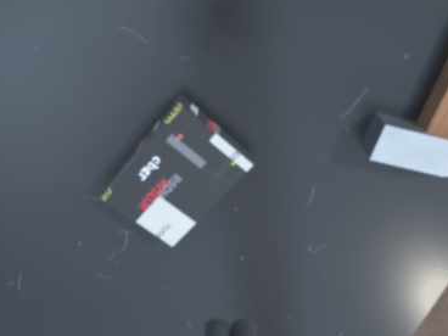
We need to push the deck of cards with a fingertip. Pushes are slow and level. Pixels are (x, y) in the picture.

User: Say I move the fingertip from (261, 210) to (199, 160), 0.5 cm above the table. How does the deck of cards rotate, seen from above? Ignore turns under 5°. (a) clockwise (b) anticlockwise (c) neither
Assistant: b
